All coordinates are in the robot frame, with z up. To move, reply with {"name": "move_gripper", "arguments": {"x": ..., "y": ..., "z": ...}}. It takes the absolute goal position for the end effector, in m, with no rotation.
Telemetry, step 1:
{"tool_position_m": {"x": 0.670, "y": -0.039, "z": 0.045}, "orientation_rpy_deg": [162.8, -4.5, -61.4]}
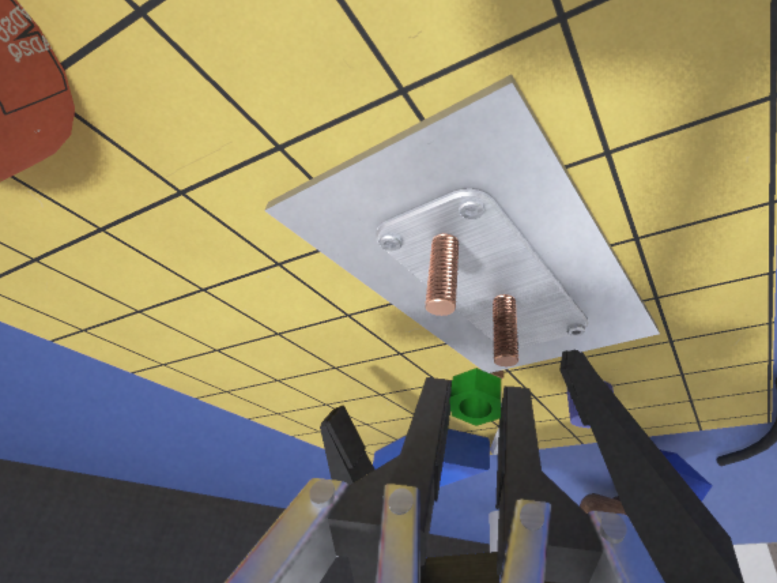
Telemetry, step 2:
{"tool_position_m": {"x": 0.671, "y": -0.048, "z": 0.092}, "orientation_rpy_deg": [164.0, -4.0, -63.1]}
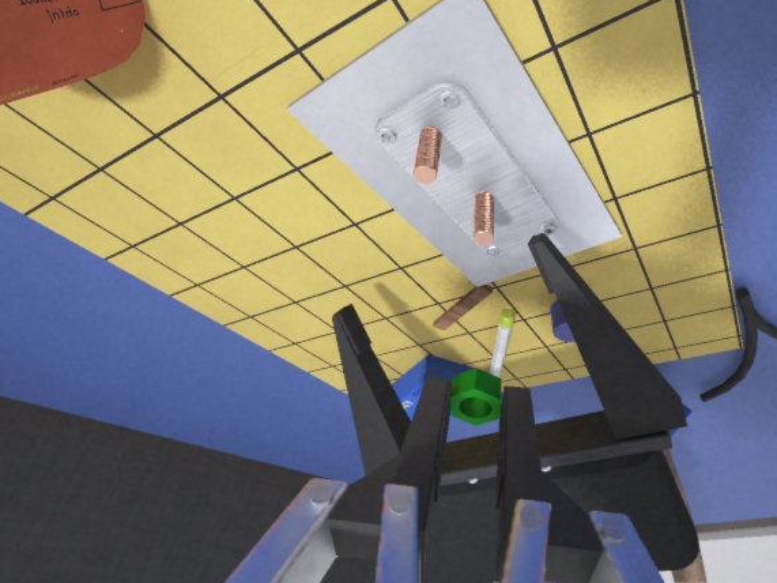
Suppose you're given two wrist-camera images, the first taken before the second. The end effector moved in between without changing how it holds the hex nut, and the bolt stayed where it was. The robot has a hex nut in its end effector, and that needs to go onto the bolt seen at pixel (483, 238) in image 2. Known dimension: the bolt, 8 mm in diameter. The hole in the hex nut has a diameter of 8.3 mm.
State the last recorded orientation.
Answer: [164.0, -4.0, -63.1]
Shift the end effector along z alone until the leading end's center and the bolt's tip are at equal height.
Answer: {"name": "move_gripper", "arguments": {"x": 0.671, "y": -0.048, "z": 0.033}}
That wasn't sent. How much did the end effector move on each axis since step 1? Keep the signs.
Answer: {"x": 0.001, "y": -0.009, "z": 0.047}
